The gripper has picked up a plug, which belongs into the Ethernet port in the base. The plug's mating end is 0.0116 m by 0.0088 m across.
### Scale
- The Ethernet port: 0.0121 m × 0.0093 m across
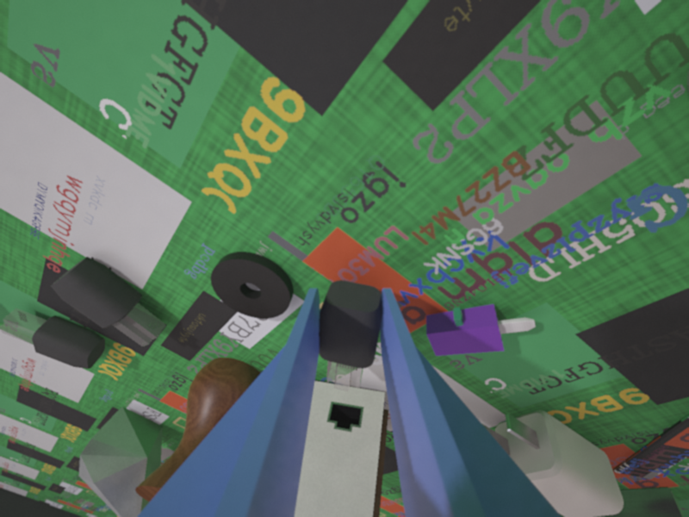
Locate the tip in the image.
[344, 376]

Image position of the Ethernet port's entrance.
[345, 414]

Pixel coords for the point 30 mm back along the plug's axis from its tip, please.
[351, 316]

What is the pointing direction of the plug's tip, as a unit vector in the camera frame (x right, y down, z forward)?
[-0.06, 0.81, 0.59]

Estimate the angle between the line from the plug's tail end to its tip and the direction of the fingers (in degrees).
69°

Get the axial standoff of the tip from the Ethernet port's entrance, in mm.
27.6 mm

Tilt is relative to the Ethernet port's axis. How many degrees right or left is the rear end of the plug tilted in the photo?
4° right.

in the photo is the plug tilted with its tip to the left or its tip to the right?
left

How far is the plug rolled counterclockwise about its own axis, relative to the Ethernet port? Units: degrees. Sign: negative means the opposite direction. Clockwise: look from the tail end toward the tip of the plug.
-3

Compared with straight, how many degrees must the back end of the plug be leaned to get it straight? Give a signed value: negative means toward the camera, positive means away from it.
-4°

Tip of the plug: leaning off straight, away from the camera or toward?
Toward
